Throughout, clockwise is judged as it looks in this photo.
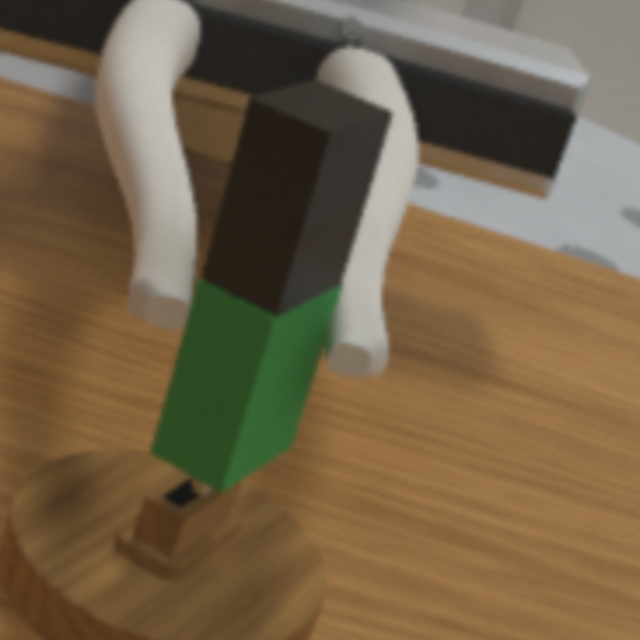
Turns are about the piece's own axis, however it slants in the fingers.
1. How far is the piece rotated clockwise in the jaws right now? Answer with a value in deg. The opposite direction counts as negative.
31
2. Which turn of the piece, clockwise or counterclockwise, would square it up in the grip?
counterclockwise
